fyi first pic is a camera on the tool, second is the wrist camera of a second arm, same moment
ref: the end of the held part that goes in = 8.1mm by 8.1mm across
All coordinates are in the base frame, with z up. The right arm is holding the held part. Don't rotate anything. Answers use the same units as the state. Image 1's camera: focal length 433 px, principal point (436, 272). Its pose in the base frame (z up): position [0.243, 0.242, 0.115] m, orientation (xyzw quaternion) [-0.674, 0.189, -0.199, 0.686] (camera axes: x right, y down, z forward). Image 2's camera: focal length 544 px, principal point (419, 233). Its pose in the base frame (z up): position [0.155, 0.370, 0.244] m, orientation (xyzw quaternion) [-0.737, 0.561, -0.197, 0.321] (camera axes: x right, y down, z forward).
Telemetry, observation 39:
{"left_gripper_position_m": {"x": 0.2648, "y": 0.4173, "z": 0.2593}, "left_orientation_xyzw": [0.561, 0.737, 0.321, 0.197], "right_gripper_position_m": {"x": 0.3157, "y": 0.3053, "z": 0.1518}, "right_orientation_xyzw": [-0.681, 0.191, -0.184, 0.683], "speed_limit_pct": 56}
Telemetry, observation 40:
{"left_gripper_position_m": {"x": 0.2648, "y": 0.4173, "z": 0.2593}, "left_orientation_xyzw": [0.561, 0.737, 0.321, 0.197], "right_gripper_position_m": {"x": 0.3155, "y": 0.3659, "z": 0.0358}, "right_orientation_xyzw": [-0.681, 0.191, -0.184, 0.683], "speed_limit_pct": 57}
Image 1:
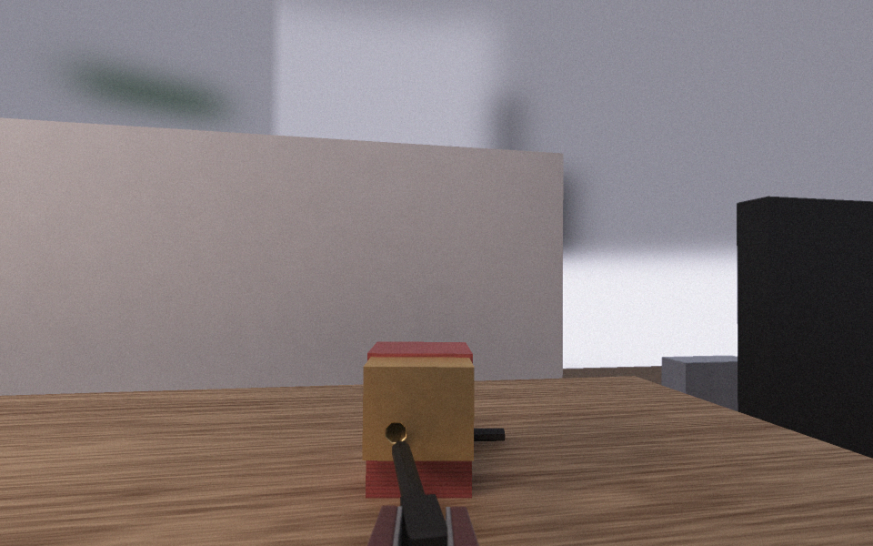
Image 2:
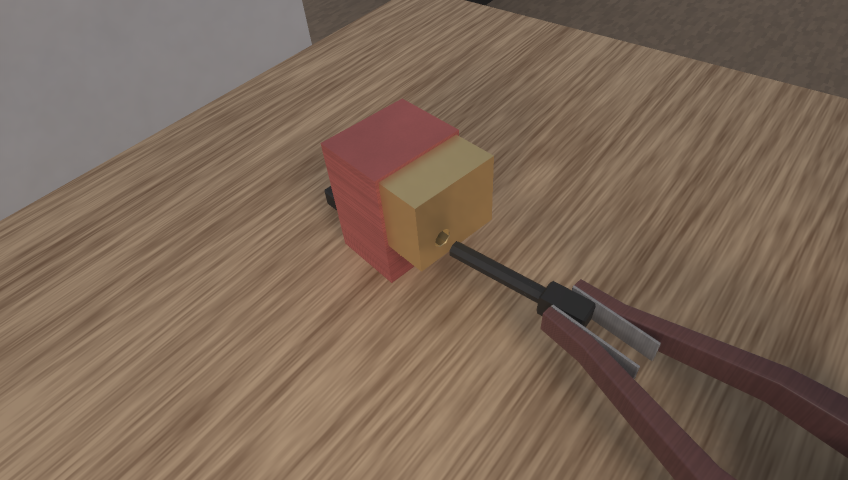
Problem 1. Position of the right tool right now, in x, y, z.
{"x": 0.3155, "y": 0.3659, "z": 0.0358}
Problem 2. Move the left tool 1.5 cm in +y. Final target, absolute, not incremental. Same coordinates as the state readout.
{"x": 0.2648, "y": 0.4323, "z": 0.2593}
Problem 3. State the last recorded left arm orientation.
[0.561, 0.737, 0.321, 0.197]
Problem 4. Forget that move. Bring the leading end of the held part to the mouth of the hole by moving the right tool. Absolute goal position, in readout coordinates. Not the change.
{"x": 0.3159, "y": 0.3718, "z": 0.0417}
